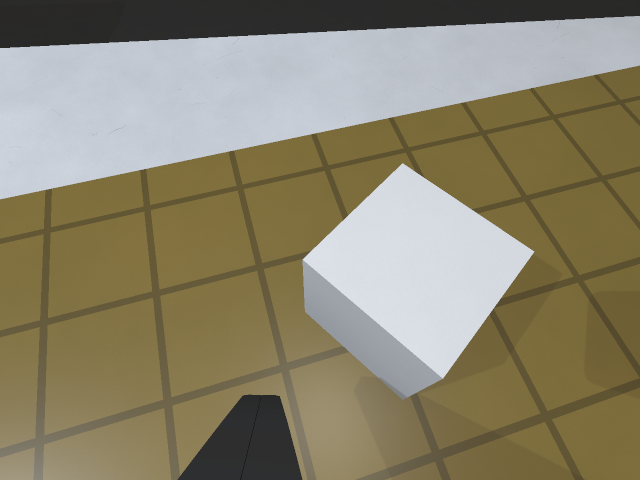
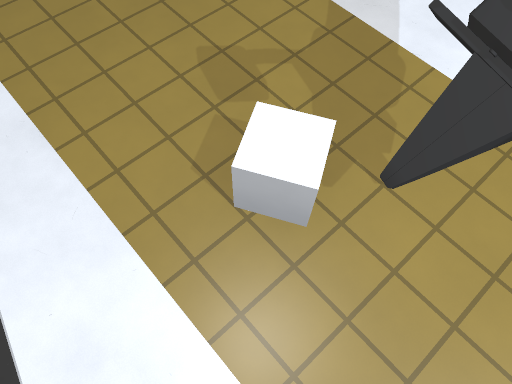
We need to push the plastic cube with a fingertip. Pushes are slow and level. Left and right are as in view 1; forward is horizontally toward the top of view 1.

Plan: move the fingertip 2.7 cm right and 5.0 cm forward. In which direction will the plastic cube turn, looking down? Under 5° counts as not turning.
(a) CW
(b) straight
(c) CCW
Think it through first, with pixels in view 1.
The push goes from (262, 401) to (349, 249).
In view 1, it goes mostly up.
The center of mass is at (402, 286). Projected to the push's height, it's at (415, 263).
The push's line passes left of the center of mass.
Pushing up, left of the center of mass, turns it clockwise.
Answer: a

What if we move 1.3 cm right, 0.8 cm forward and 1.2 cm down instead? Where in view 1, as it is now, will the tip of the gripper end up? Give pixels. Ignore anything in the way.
(307, 378)

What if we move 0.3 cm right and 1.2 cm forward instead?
(273, 357)

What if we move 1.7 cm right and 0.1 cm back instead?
(320, 405)

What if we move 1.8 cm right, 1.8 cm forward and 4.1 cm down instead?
(321, 365)

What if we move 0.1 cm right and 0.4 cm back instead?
(265, 418)

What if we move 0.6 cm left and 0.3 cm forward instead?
(243, 391)
